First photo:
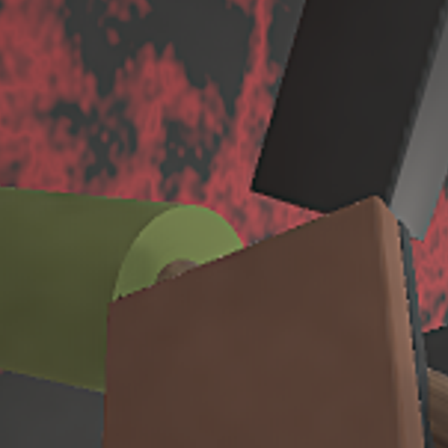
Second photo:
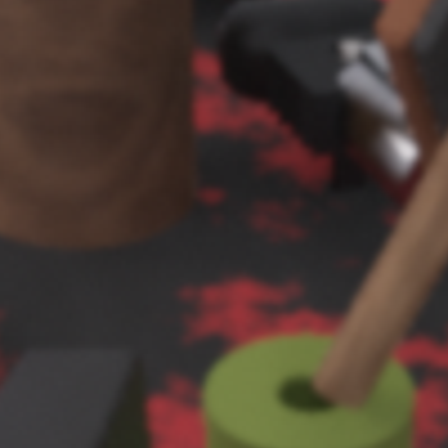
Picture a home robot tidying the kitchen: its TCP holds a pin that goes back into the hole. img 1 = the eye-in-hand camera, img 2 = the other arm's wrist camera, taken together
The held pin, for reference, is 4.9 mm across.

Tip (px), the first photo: (181, 287)
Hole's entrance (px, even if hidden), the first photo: (185, 307)
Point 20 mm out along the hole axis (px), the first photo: (373, 337)
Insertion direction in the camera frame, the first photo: [-0.74, -0.14, 0.66]
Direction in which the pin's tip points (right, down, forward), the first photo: [-0.38, -0.22, 0.90]
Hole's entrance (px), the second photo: (310, 392)
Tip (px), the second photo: (338, 391)
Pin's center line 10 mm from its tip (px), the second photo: (393, 295)
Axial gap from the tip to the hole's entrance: 1.4 mm
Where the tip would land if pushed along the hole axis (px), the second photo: (338, 404)
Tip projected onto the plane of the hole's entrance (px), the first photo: (169, 285)

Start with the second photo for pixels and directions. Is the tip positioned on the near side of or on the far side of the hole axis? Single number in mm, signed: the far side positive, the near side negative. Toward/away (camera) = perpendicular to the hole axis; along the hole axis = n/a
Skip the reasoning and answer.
-1.7

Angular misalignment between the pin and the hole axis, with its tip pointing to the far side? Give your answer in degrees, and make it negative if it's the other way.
-7

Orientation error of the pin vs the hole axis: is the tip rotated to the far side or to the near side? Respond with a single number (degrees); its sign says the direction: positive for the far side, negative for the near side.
-7

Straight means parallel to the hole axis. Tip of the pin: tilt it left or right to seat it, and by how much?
Right by 25°
